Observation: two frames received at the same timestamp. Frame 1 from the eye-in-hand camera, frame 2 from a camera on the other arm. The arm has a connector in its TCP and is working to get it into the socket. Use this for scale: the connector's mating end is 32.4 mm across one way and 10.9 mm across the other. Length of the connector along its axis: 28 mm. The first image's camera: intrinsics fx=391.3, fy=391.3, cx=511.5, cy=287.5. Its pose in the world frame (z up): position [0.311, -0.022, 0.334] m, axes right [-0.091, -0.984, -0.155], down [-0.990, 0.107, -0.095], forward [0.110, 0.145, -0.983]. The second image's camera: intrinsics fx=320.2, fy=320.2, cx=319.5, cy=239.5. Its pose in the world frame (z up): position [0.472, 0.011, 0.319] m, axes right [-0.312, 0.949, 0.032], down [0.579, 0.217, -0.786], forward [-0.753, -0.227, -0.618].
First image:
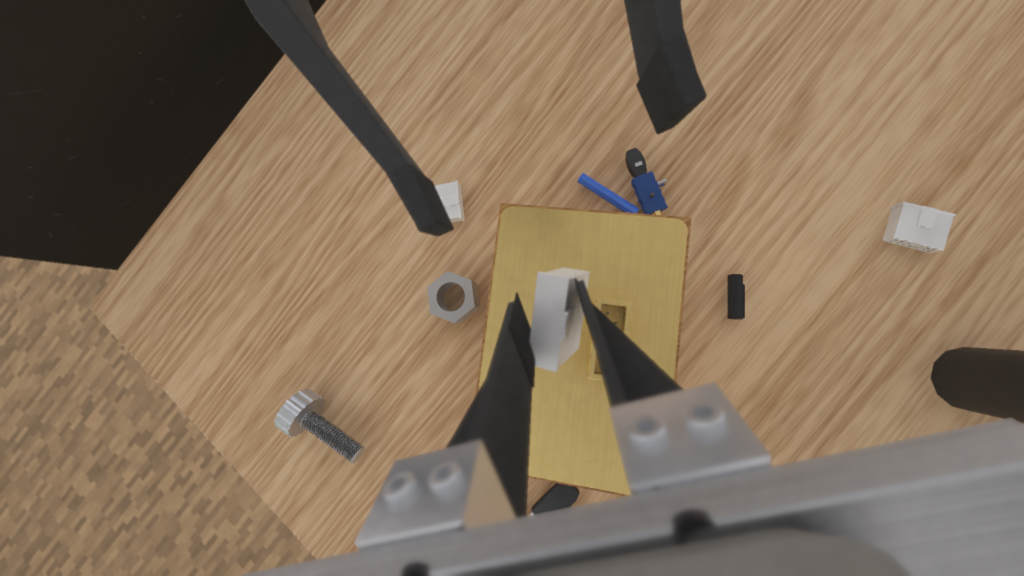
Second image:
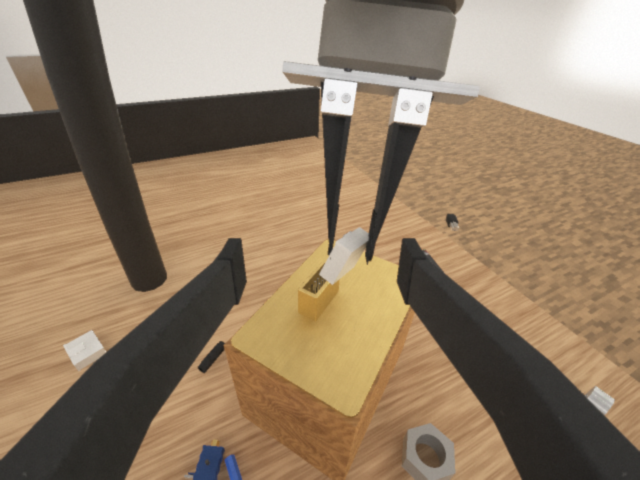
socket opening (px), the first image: (610, 340)
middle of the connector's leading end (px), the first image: (571, 308)
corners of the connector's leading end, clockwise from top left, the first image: (564, 267), (589, 271), (578, 348), (554, 342)
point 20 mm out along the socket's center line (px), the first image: (614, 341)
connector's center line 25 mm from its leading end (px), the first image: (550, 320)
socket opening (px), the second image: (320, 277)
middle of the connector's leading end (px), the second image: (337, 270)
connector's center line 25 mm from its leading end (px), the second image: (353, 242)
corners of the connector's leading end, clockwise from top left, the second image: (318, 274), (341, 258), (353, 267), (332, 285)
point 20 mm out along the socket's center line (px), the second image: (321, 258)
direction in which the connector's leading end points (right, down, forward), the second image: [-0.39, 0.77, 0.50]
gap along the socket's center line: 27 mm
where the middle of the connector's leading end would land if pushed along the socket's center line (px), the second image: (334, 297)
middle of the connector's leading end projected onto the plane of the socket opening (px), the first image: (571, 310)
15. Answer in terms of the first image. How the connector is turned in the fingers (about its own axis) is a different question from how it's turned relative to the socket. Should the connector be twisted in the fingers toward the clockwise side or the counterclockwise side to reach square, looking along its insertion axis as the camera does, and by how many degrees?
the counterclockwise side, 26 degrees
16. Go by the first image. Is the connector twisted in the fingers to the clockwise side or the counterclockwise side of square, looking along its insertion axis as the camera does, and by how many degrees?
the clockwise side, 26 degrees
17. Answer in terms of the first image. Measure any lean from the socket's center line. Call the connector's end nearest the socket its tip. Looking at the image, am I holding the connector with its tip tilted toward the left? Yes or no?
No
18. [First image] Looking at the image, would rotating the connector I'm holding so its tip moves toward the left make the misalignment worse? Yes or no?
No
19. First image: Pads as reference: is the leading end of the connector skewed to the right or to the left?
right
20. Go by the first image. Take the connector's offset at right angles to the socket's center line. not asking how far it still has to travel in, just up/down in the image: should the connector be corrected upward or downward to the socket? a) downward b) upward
a
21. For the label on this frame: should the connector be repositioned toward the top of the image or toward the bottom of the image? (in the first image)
Bottom
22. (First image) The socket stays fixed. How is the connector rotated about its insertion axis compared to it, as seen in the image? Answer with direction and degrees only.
clockwise 4 degrees
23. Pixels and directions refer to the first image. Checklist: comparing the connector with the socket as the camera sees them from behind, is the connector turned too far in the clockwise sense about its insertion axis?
Yes
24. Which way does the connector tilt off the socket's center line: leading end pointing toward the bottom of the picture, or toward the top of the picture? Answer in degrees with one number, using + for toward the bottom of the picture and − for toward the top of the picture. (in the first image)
-13
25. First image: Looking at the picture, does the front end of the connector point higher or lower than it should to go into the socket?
higher
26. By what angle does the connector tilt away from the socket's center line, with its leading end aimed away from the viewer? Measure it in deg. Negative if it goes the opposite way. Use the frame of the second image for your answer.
-6
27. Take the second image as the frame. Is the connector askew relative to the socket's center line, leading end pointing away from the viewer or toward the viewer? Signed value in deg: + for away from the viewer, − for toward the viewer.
-6
